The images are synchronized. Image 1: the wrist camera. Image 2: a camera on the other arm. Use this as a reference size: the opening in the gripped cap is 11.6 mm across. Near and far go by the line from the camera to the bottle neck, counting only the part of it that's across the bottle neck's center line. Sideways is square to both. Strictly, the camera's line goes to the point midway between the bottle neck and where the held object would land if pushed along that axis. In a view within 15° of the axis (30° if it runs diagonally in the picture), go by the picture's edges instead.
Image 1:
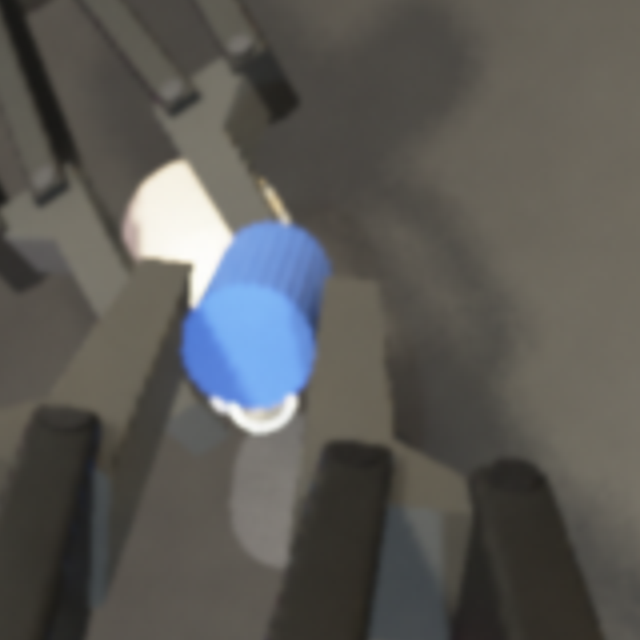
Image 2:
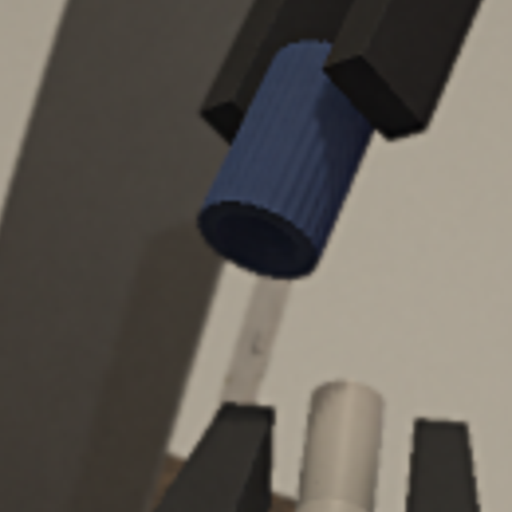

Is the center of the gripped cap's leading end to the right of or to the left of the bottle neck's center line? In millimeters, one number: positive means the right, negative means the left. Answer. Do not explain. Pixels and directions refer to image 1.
8.7
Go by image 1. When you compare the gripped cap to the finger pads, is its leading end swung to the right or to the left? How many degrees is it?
2° right
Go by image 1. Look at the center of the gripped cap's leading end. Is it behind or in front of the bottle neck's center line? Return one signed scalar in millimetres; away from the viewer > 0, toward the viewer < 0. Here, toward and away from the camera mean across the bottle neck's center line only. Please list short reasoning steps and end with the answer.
Image 1: leading end at (273, 278), bottle neck at (262, 400)
Image 2: leading end at (257, 241), bottle neck at (347, 401)
Let g be the gap along the axis, d the offset away from image 1's camera, and s the offset to the right in image 1
s ≈ 8.7 mm
In image 1 it looks -16.3 mm out along the axis: 0.39 g + 0.92 d - 0.05 s = -16.3
In image 2 it looks 19.2 mm out along the axis: 0.83 g - 0.54 d - 0.15 s = 19.2
Solving: g = 10.6 mm, d = -21.7 mm
Final answer: -21.7
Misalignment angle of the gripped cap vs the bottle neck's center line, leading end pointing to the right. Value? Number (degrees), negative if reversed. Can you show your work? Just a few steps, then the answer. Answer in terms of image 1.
Leading end at (273, 278)
20 mm back along its center line: (256, 325)
If it were straight, that would be at (295, 321)
The difference has a component of 37.0 px to the left
At about 7.54 px/mm, that's 37.0 / 7.54 = 4.9 mm
Its rear end leans asin(4.9 / 20) = 14° that way, so its leading end points to the right
Final answer: 14
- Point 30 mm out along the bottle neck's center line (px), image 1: (292, 480)
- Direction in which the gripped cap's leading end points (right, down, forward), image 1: [0.08, -0.31, 0.95]
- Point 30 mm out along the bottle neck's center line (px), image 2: (367, 236)
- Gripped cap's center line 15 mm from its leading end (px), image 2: (296, 155)
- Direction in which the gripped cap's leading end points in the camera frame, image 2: [-0.31, 0.85, -0.42]
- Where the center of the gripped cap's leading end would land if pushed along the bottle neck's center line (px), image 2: (245, 305)
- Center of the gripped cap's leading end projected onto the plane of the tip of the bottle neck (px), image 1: (263, 258)
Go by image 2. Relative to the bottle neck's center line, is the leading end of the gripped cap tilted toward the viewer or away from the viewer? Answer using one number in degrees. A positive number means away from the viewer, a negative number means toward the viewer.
8
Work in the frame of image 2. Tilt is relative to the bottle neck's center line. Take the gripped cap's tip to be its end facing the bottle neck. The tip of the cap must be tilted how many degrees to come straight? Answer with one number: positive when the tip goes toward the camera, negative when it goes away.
+8°
